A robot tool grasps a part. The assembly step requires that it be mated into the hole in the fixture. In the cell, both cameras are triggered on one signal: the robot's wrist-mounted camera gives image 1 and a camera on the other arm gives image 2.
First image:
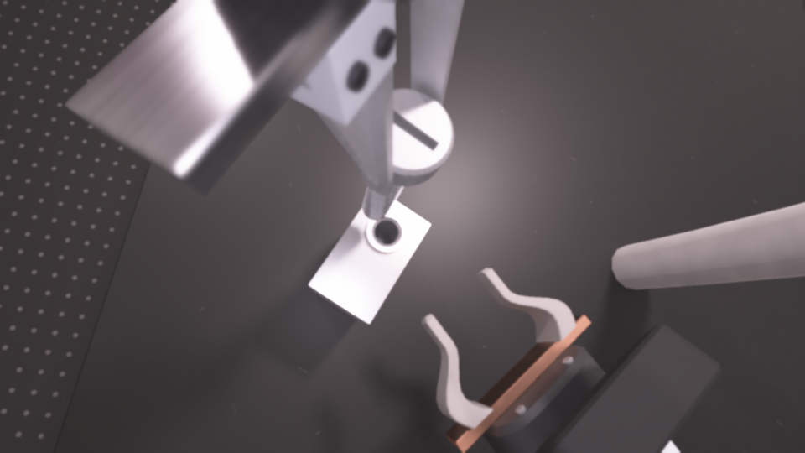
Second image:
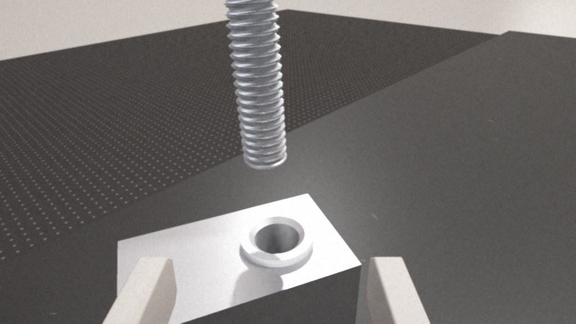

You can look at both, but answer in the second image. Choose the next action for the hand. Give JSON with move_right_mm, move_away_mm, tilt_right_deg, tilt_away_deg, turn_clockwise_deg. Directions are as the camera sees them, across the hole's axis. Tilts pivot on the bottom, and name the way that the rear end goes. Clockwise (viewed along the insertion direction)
{"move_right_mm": 2.4, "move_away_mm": -14.0, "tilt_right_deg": 2, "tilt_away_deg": 0, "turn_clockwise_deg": 0}
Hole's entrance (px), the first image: (387, 231)
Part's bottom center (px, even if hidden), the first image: (375, 208)
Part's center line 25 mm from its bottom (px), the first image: (380, 196)
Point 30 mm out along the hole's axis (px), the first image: (395, 221)
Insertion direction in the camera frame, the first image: [-0.20, 0.22, 0.96]
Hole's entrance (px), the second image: (276, 233)
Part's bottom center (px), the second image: (265, 159)
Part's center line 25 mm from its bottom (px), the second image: (259, 93)
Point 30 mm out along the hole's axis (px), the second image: (272, 162)
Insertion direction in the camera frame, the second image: [0.03, 0.86, 0.50]
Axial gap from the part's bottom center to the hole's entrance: 23.4 mm
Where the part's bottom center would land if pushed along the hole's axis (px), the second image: (268, 210)
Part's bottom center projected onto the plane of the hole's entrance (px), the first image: (370, 217)
